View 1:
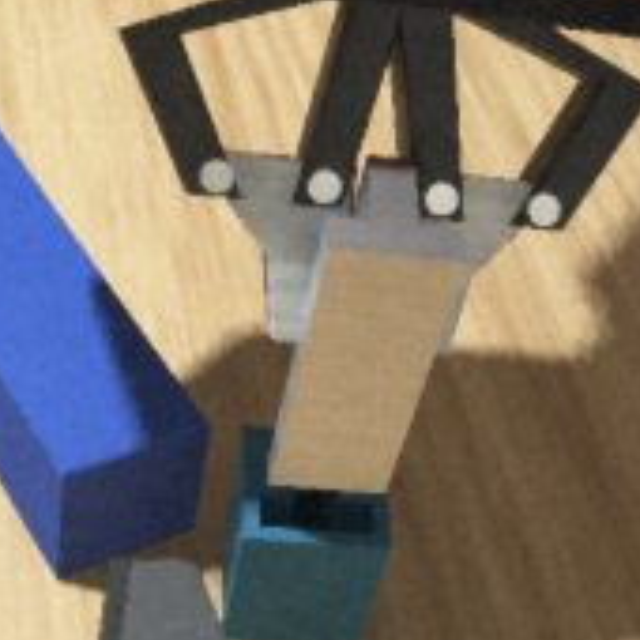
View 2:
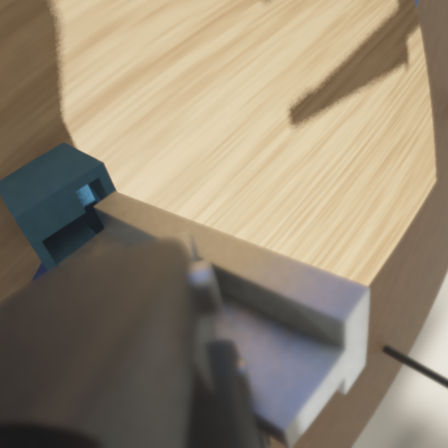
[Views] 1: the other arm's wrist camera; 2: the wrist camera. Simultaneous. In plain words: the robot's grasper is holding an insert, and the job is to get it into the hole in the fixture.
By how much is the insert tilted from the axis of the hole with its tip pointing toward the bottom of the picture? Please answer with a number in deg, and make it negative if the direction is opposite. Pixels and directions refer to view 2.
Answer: 2.4
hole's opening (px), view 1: (315, 485)
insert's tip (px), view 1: (326, 441)
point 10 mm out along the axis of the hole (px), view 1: (325, 446)
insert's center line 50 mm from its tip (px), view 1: (386, 232)
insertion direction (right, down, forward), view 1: [-0.11, 0.71, 0.70]
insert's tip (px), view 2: (99, 249)
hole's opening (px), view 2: (82, 231)
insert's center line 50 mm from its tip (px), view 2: (297, 365)
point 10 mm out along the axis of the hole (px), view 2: (98, 247)
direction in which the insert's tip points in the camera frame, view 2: [-0.66, -0.23, 0.72]
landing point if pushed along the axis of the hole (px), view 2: (81, 231)
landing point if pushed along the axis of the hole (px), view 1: (315, 484)
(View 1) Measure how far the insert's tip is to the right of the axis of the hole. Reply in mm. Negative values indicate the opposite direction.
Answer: -0.1
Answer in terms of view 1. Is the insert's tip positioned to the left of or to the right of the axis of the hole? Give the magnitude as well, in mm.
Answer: left, 0.1 mm
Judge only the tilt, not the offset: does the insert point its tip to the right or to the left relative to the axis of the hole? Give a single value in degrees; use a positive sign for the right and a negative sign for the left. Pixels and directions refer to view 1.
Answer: -1.4
